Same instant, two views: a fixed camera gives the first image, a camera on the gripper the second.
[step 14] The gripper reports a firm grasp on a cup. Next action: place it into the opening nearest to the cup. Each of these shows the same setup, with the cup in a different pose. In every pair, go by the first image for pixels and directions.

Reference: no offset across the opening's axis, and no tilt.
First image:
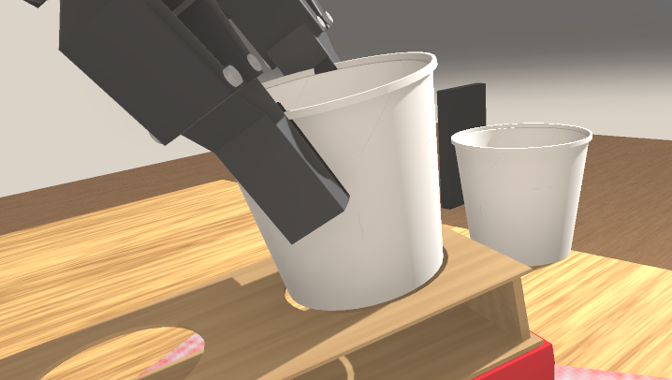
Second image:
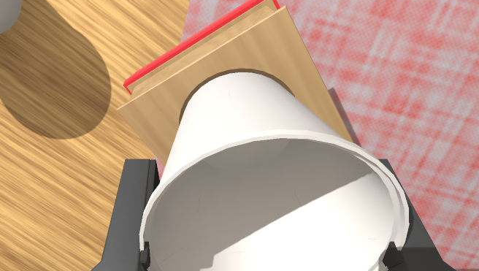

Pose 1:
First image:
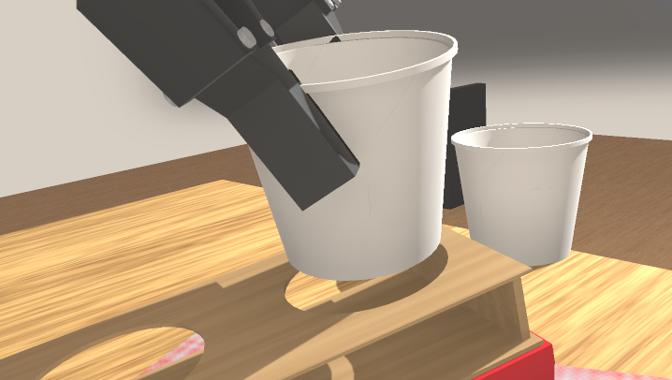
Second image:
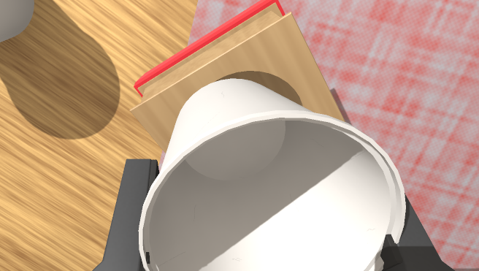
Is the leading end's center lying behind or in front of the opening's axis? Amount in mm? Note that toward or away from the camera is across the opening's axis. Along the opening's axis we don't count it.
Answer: 7.7 mm behind
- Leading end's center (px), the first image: (363, 241)
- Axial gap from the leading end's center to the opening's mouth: 6.7 mm

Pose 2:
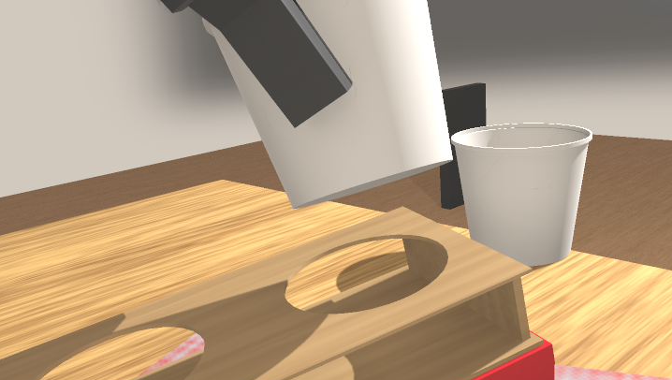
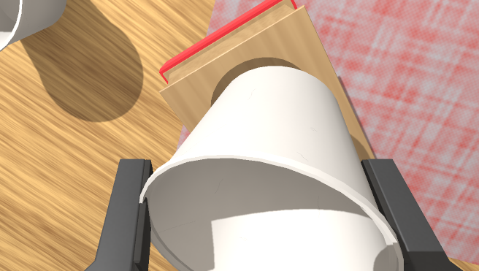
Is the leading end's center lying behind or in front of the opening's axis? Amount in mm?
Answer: 1.6 mm in front
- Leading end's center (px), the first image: (372, 184)
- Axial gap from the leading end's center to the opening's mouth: 28.0 mm
